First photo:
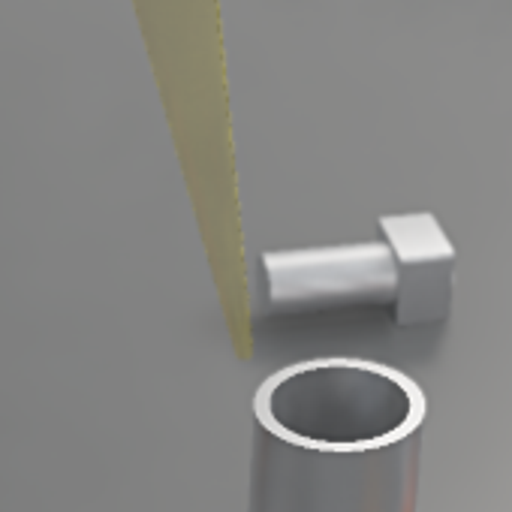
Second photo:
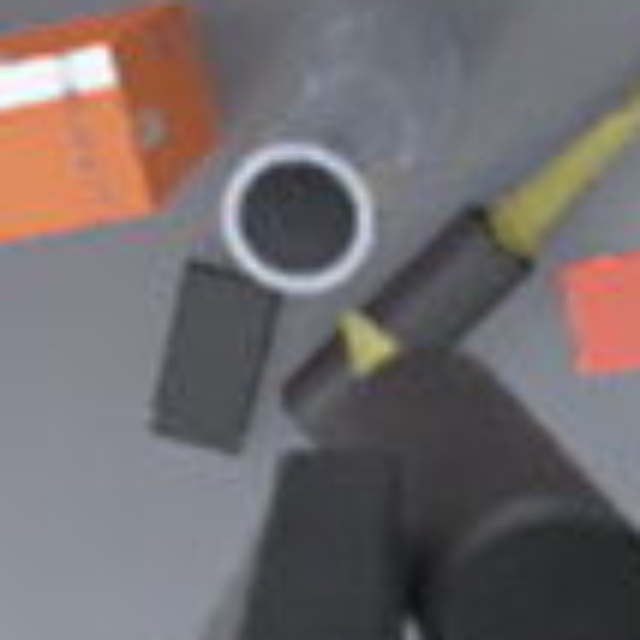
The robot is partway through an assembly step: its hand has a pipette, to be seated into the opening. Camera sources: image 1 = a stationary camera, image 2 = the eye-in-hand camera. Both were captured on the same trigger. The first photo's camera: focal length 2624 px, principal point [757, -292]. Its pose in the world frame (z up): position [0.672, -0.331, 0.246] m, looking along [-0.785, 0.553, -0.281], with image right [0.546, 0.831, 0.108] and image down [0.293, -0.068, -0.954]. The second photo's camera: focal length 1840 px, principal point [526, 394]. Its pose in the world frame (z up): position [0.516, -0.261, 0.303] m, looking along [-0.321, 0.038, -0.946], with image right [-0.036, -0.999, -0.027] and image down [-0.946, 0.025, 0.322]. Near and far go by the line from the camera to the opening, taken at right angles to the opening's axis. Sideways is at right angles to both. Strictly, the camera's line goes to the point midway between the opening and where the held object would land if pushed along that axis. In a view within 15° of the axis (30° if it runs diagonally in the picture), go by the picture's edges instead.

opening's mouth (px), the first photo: [340, 403]
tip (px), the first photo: [244, 354]
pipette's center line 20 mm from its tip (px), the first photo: [213, 194]
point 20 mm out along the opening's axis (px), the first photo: [353, 219]
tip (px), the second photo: [350, 317]
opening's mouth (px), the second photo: [297, 218]
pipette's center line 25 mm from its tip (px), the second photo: [382, 365]
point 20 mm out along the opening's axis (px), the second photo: [268, 265]
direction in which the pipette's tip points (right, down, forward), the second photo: [-0.22, -0.23, 0.95]
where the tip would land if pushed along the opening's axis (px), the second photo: [351, 316]
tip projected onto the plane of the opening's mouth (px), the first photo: [244, 357]

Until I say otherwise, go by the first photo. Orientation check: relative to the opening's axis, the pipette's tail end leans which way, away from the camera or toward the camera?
toward

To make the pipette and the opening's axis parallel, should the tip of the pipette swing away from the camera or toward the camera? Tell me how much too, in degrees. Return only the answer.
toward, 10.4°

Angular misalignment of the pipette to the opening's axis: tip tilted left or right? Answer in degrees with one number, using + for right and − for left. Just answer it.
10.8

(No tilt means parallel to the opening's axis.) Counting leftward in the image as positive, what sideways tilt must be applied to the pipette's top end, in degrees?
-10.8°

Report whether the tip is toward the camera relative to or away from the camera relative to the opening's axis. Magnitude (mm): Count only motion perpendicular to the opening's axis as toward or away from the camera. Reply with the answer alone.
away, 8.0 mm
